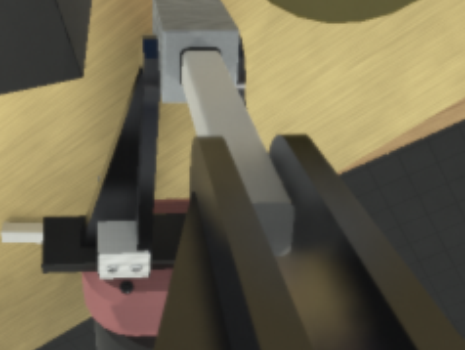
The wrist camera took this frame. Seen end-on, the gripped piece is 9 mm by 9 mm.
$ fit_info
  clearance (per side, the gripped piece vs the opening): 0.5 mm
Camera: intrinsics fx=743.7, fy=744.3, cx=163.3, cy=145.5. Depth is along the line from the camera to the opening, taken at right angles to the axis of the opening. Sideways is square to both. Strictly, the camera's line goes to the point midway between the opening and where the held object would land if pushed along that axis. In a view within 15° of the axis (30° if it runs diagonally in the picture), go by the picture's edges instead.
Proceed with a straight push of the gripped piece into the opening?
Yes. It's lined up and straight, so push it straight in.

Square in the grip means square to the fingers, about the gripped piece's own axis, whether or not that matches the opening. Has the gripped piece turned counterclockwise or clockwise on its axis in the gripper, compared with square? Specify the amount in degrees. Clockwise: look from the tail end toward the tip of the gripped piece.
0 degrees
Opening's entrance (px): (200, 67)
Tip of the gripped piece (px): (201, 69)
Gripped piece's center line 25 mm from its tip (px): (215, 107)
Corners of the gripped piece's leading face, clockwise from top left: (182, 51), (221, 50), (219, 87), (181, 87)
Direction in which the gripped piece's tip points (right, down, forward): [-0.07, -0.41, 0.91]
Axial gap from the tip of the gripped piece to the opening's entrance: 1 mm
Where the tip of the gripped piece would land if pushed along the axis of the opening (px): (200, 67)
